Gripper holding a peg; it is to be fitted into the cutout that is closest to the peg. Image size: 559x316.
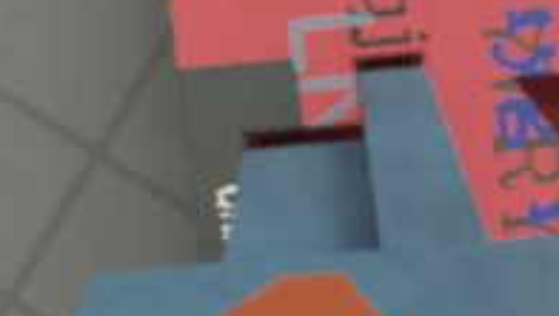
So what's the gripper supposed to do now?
It's lined up and straight, so guide it straight in.
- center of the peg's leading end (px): (341, 169)
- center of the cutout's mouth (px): (339, 155)
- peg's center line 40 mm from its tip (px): (346, 262)
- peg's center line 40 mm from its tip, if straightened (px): (347, 263)
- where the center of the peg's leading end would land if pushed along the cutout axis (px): (340, 155)
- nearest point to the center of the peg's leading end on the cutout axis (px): (340, 169)
